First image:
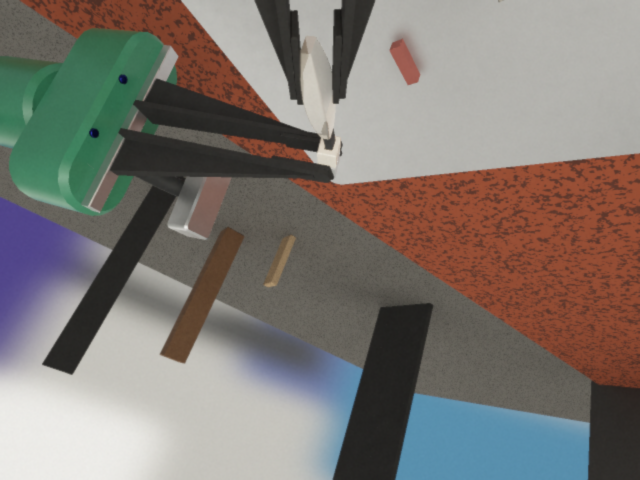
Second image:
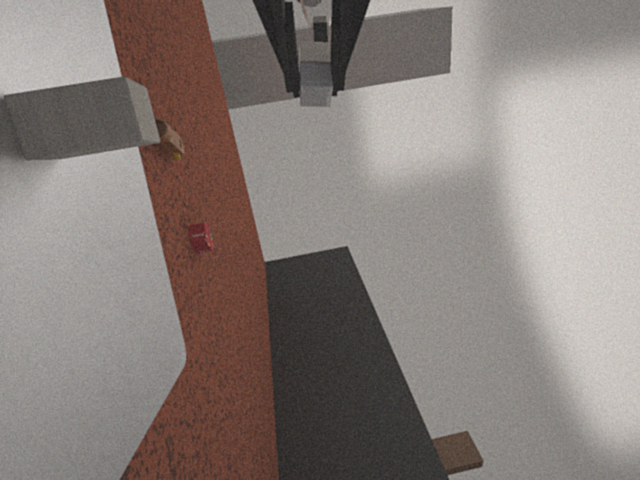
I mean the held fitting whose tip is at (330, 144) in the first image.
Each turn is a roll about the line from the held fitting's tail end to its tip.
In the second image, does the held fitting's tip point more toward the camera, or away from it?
toward
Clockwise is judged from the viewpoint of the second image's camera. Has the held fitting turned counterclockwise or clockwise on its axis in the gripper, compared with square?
counterclockwise
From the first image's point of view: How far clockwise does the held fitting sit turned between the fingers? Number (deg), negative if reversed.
17
